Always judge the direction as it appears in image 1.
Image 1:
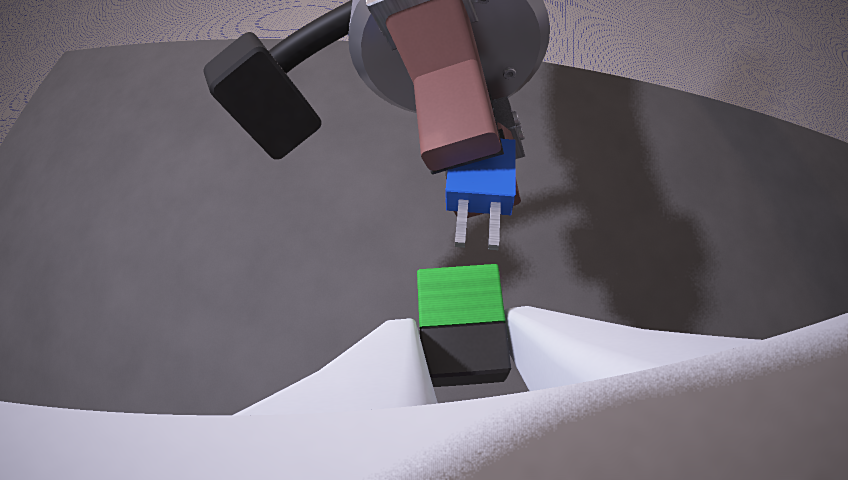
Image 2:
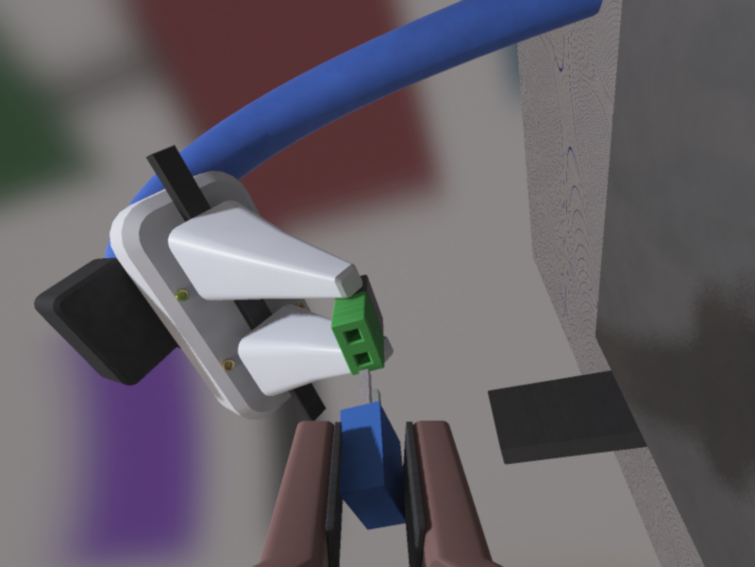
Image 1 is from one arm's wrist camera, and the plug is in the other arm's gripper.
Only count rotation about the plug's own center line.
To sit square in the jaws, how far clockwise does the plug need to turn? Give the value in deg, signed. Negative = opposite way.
-19
